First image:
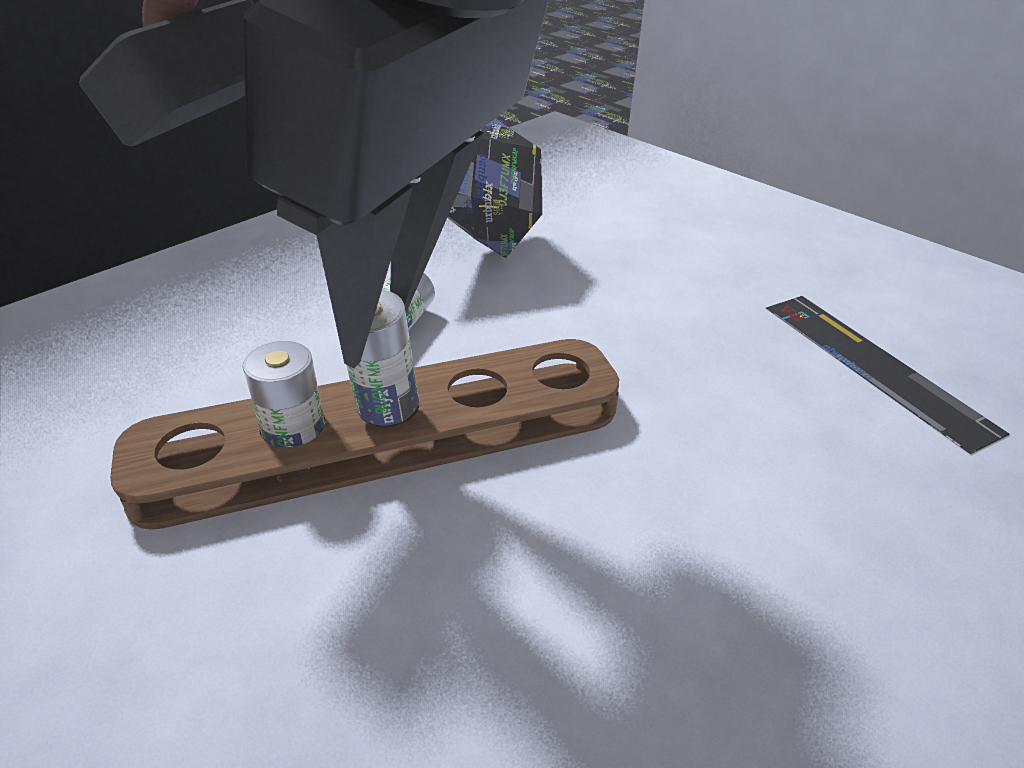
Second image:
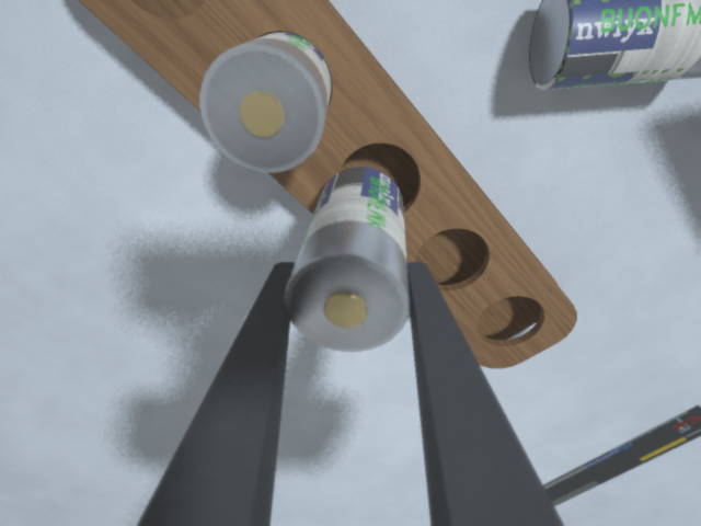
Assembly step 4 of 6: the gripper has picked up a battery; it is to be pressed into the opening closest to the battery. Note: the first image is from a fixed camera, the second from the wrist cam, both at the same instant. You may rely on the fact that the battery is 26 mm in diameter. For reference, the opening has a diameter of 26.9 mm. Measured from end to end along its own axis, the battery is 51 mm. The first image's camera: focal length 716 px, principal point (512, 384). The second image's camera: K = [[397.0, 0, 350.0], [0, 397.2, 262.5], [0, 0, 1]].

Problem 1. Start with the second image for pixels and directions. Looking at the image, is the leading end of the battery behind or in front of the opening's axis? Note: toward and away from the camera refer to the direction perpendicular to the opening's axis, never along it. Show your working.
The second image: leading end at (361, 206), opening at (378, 184)
The first image: leading end at (387, 403), opening at (388, 405)
Let g be the gap along the axis, d the offset away from the second image's camera, and s the offset to the right in the second image
s ≈ -6.3 mm
In the second image it looks 5.7 mm out along the axis: 0.38 g + 0.92 d + 0.06 s = 5.7
In the first image it looks 0.9 mm out along the axis: 0.75 g - 0.32 d + 0.58 s = 0.9
Solving: g = 7.6 mm, d = 3.5 mm
Answer: behind

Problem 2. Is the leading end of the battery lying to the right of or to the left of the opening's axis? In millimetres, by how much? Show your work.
Leading end at (361, 206), opening at (378, 184)
Gap along the axis ≈ 7.5 mm
Pushed straight in, it lands at (360, 196)
Its miss has a component of 19.5 px to the left
Scale that way ≈ 3.08 px/mm
Offset = 19.5 / 3.08 = 6.3 mm
Answer: left, 6.3 mm

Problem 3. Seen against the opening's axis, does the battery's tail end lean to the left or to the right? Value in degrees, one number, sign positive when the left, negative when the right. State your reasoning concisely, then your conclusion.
Leading end at (361, 206)
50 mm back along its center line: (346, 308)
If it were straight, that would be at (367, 309)
The difference has a component of 21.2 px to the left
At about 4.81 px/mm, that's 21.2 / 4.81 = 4.4 mm
Its tail end leans asin(4.4 / 50) = 5° that way, so its leading end points to the right
Answer: 5

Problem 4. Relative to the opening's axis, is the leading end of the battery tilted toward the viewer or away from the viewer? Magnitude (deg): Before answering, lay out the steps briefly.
Leading end at (361, 206)
50 mm back along its center line: (346, 308)
If it were straight, that would be at (367, 309)
The difference has a component of 2.6 px toward the viewer
At about 3.76 px/mm, that's 2.6 / 3.76 = 0.7 mm
Its tail end leans asin(0.7 / 50) = 1° that way, so its leading end points away from the viewer
Answer: away, 1 degree
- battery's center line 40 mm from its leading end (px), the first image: (373, 330)
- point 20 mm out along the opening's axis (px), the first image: (384, 369)
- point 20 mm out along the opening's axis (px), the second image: (383, 211)
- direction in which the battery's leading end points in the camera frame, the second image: [0.09, -0.54, 0.84]
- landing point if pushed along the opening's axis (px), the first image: (389, 416)

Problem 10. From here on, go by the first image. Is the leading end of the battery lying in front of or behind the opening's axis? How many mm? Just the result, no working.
in front, 7.2 mm

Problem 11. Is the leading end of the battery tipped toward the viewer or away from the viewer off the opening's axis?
away

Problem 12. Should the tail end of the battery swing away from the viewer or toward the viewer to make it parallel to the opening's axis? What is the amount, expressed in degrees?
away, 4 degrees
